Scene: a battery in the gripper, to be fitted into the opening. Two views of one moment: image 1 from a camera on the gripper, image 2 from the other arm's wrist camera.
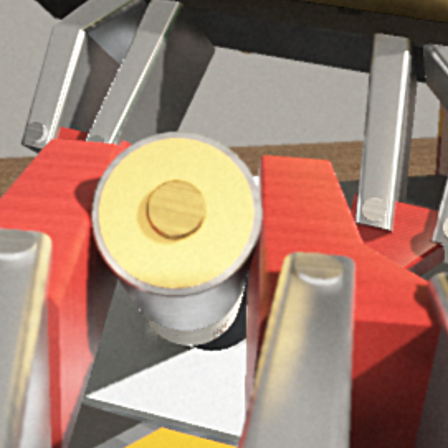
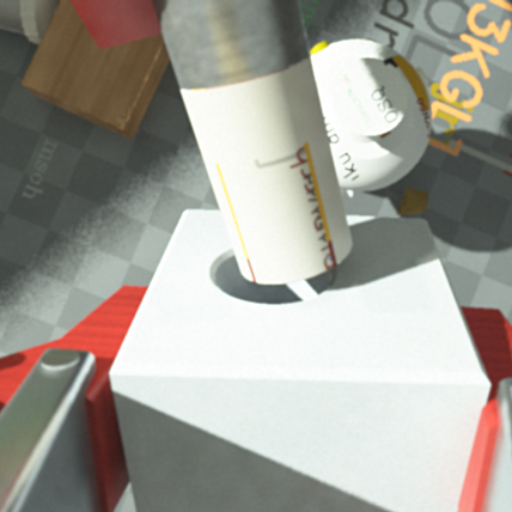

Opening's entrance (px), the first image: (213, 299)
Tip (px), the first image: (190, 295)
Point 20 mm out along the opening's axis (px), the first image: (183, 270)
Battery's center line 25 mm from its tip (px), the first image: (186, 272)
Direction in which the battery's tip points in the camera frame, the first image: [-0.02, 0.30, 0.95]
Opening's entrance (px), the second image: (273, 269)
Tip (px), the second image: (296, 256)
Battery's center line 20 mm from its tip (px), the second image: (263, 134)
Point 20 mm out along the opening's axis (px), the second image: (273, 148)
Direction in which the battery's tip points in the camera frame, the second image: [0.22, 0.85, 0.48]
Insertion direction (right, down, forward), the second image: [-0.05, 0.85, 0.53]
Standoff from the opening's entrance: 2 mm
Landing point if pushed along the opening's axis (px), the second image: (296, 269)
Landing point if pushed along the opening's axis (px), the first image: (194, 298)

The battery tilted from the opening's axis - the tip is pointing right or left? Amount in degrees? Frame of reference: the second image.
15 deg right

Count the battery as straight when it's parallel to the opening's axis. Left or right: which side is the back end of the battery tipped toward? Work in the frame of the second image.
Left

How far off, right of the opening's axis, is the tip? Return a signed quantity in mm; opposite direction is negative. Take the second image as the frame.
+4

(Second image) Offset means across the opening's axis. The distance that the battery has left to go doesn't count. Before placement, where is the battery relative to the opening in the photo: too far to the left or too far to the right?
It's too far to the right.

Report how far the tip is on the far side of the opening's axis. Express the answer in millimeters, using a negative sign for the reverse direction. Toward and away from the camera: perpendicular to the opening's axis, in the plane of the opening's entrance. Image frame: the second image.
0

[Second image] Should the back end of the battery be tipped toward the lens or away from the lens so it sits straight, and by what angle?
Toward the lens, 3°

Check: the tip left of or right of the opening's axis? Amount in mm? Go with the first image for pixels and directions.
4 mm left

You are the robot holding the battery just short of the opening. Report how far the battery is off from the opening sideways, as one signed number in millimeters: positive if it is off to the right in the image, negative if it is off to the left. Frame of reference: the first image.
-4 mm
